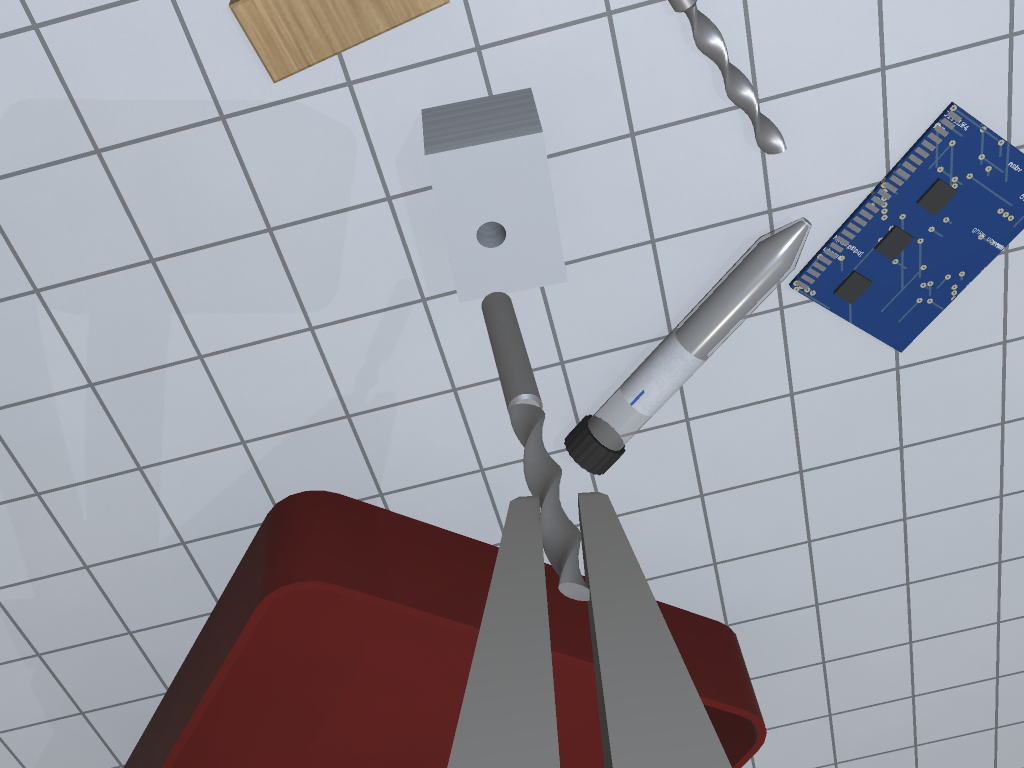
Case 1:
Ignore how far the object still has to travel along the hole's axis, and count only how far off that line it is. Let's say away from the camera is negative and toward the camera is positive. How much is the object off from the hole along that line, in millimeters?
+6.1 mm
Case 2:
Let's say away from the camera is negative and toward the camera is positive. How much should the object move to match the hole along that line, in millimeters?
-6.1 mm
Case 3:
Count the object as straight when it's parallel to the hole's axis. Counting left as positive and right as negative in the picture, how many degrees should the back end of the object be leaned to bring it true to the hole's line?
4°
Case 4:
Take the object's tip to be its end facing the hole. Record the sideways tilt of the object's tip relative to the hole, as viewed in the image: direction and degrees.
Left, 4°
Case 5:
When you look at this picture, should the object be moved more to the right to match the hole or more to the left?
right
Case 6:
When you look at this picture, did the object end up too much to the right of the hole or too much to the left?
left
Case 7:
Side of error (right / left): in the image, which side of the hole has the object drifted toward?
Left
